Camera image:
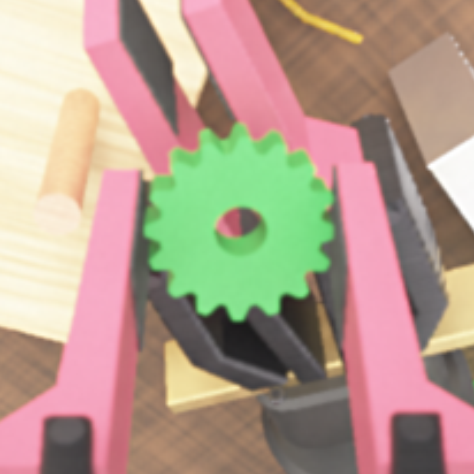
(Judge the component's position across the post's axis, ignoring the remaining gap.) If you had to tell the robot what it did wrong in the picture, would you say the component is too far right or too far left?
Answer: I'd say it's too far right.

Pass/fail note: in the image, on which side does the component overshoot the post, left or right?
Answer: Right

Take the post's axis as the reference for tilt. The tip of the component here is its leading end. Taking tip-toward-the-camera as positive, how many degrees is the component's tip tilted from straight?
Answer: -11 degrees

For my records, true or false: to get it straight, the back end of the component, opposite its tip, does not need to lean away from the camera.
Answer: False

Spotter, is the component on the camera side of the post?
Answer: Yes

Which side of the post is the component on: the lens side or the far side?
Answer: the lens side

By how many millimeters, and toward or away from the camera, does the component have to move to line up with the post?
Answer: 5.7 mm away from the camera.
